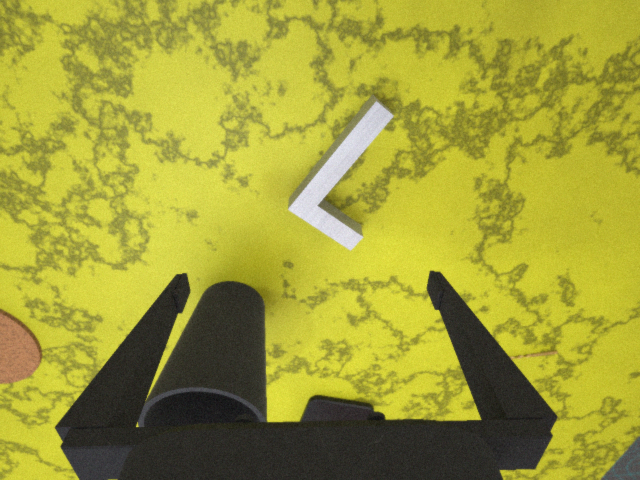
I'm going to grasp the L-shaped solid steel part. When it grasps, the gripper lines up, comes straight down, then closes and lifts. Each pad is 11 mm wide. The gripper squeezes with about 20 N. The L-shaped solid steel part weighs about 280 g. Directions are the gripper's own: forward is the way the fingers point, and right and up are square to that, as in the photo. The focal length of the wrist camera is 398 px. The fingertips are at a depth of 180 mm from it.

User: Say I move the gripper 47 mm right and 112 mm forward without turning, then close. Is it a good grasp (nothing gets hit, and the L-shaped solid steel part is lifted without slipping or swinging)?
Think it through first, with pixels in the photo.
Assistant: Open fingertips: (297, 180) and (453, 180)
Their height above the table: 10 mm
Way in: clear.
The fingers overlap it by 9 mm from their tips.
Width at the pads: 20 mm
Once gripped, the pads press on it head-on.
Weight: about 280 g
Center of mass: (335, 181), 11 mm horizontally from the middle of where it's gripped
The pads can hold that.
Answer: Yes.
